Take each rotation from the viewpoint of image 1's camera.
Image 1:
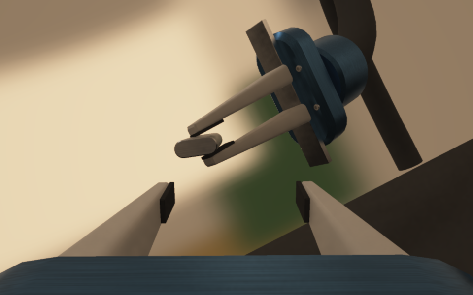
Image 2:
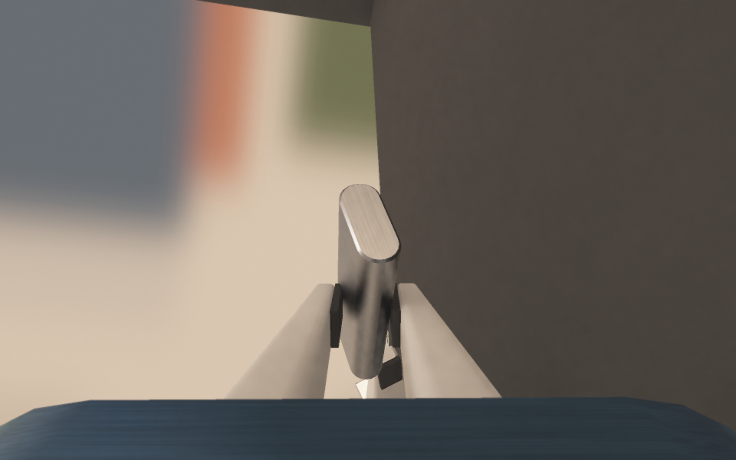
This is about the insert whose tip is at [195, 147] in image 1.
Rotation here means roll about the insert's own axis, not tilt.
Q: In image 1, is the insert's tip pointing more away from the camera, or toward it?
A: Toward
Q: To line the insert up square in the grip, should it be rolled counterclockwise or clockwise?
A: Counterclockwise
